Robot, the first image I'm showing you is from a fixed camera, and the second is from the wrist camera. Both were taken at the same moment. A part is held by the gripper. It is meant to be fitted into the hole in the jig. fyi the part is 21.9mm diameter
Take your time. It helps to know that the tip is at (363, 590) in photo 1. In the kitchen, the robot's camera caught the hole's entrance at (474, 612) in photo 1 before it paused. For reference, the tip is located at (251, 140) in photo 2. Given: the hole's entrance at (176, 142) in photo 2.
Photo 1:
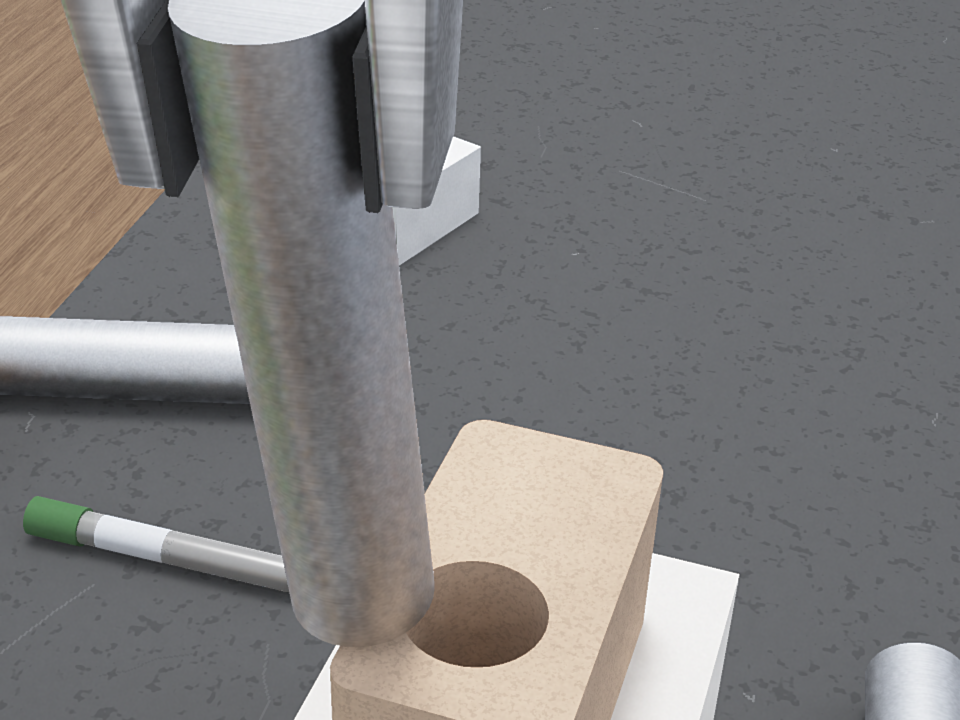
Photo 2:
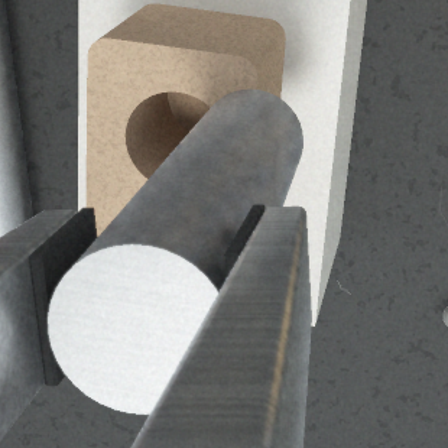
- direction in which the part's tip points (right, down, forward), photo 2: [0.04, -0.27, 0.96]
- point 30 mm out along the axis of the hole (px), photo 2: (134, 195)
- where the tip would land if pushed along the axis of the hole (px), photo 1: (363, 602)
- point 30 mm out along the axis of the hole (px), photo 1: (480, 459)
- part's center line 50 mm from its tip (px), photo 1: (322, 337)
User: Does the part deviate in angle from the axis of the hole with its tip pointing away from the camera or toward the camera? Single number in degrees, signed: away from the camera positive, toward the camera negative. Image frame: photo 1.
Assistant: 5
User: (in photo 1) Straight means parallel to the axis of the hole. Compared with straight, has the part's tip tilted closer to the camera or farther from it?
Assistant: Farther from the camera.
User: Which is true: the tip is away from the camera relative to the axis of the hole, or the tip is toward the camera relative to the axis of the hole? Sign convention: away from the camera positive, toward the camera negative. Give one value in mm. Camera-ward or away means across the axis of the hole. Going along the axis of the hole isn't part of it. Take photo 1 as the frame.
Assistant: 2.1
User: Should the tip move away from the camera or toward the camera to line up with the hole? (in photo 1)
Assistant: toward
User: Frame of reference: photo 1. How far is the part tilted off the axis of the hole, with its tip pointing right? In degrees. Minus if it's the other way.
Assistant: 5
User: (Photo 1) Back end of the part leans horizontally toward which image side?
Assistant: Left
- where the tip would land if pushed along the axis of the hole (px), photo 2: (254, 136)
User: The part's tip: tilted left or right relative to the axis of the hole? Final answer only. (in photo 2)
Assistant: left
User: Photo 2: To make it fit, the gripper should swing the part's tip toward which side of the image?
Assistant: Right
